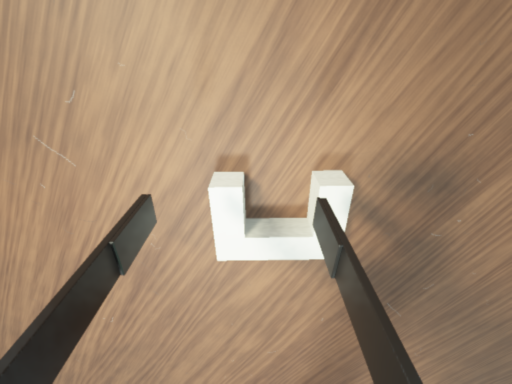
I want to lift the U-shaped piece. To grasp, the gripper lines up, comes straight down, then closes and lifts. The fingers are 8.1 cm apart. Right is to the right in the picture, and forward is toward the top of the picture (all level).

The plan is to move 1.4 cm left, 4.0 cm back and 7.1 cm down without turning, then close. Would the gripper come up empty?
No.

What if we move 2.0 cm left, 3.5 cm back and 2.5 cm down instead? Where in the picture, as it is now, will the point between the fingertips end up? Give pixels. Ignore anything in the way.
(209, 234)

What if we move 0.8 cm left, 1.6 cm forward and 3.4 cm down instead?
(223, 155)
